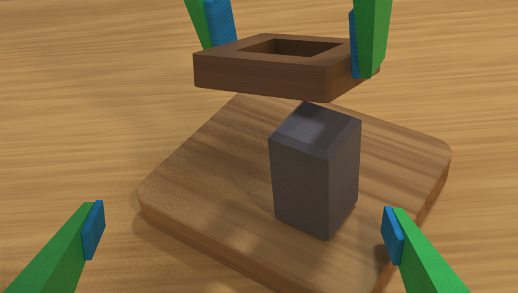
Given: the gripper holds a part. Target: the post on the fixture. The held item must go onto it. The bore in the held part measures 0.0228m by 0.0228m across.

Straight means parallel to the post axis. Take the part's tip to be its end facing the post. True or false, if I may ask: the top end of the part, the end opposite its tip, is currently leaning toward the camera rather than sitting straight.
False
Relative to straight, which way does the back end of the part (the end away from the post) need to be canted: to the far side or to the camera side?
Camera side
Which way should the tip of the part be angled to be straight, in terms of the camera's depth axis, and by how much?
Away from the camera, 22°
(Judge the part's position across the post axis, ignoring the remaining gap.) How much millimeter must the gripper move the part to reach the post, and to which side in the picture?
7 mm to the right
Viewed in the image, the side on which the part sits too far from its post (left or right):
Left
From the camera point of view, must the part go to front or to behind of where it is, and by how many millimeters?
To front, 1 mm
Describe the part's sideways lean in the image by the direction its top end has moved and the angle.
Right, 2°
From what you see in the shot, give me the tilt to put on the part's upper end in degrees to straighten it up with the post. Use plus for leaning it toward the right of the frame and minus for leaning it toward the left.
-2°
